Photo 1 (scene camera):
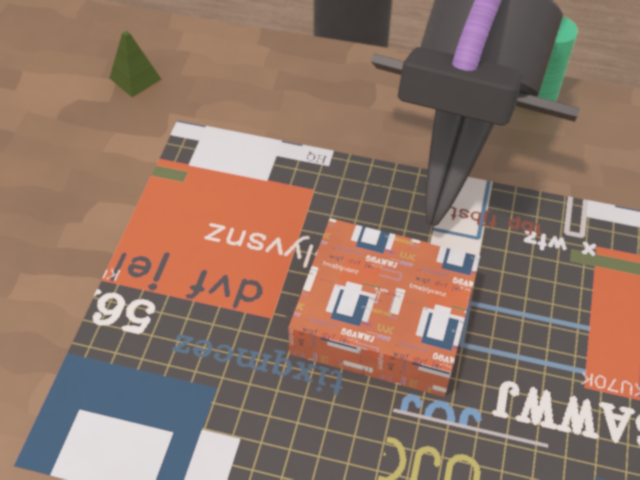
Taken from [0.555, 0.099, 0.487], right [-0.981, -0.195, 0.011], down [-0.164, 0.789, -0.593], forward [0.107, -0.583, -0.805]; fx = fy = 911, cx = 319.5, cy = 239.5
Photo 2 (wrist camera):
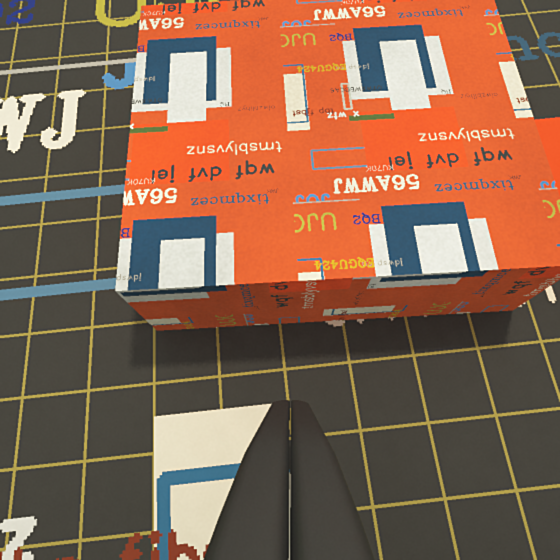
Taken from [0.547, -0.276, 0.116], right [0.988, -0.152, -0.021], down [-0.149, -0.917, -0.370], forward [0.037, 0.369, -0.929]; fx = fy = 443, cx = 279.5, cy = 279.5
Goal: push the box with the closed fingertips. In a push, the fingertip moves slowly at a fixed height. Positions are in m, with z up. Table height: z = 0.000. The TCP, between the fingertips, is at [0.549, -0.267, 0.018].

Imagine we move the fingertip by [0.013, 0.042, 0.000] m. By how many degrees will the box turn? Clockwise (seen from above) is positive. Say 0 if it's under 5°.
0

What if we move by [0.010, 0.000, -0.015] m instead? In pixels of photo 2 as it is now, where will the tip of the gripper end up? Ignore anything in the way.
[329, 409]
